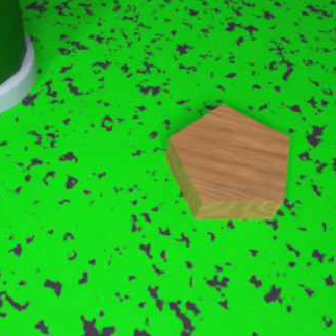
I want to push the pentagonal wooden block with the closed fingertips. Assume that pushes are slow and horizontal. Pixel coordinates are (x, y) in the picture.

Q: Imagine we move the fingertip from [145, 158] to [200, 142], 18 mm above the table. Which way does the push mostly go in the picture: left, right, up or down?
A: right

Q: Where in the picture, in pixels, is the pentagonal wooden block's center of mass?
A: [228, 164]

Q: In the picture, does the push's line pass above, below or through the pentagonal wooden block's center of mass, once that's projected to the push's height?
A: Above it

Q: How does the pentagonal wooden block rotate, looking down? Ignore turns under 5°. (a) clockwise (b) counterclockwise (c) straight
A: a
